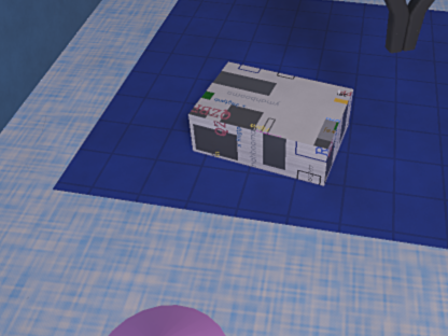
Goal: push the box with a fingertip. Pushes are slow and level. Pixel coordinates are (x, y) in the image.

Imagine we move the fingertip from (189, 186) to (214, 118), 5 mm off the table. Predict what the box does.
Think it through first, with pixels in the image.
In the image, it goes mostly up.
The center of mass is at (273, 120). Projected to the push's height, it's at (273, 133).
The push's line passes left of the center of mass.
Pushing up, left of the center of mass, turns it clockwise.
Answer: It slides, and turns clockwise by about 35° (seen from above).
